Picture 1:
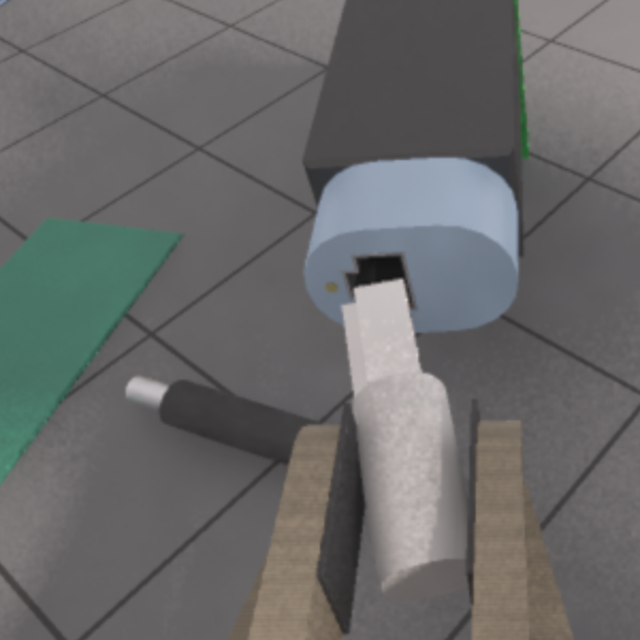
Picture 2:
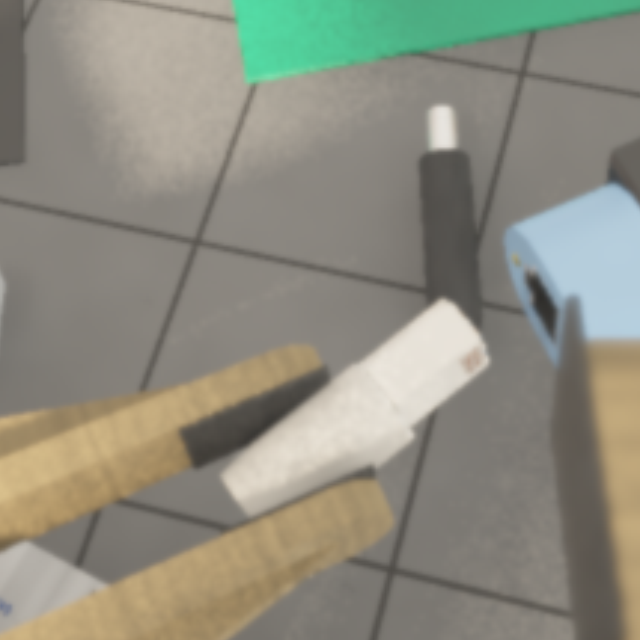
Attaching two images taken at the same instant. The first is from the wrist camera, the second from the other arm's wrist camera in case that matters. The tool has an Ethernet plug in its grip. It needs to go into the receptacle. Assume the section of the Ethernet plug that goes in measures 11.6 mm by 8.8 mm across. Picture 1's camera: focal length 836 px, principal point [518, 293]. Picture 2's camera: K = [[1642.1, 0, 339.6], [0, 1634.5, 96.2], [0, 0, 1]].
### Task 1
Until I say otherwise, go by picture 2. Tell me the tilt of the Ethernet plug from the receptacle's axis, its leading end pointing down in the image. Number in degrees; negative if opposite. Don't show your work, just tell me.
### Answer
-14.5
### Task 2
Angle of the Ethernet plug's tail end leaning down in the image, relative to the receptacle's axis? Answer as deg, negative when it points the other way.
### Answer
14.5
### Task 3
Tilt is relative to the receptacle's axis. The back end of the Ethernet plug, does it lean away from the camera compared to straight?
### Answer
Yes
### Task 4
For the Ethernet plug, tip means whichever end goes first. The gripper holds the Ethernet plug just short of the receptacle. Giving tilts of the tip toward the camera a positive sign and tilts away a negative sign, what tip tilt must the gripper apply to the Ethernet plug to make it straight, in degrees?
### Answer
-3.8°
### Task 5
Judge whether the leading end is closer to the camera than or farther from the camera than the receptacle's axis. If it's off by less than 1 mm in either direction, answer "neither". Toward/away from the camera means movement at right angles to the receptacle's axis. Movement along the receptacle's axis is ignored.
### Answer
Closer
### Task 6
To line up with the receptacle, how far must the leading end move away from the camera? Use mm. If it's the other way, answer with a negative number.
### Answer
9.0
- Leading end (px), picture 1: [384, 306]
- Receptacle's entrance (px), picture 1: [385, 283]
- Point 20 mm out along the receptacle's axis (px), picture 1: [371, 383]
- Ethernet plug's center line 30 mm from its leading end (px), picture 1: [418, 507]
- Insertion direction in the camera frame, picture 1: [-0.01, -0.72, 0.69]
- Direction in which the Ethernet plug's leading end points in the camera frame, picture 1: [-0.23, -0.80, 0.56]
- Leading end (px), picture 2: [470, 332]
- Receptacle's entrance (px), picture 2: [544, 306]
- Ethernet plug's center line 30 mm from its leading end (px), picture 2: [299, 468]
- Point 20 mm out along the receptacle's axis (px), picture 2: [420, 361]
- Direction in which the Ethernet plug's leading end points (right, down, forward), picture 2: [0.79, -0.60, 0.14]
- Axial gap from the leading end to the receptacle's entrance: 13.3 mm
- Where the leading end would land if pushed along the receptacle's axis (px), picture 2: [555, 295]
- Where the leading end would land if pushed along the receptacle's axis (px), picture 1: [392, 242]
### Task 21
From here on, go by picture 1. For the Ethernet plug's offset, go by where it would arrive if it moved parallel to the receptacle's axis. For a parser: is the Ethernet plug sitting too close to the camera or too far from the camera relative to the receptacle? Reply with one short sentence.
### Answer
It is too close to the camera.
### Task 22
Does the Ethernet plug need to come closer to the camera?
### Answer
No.
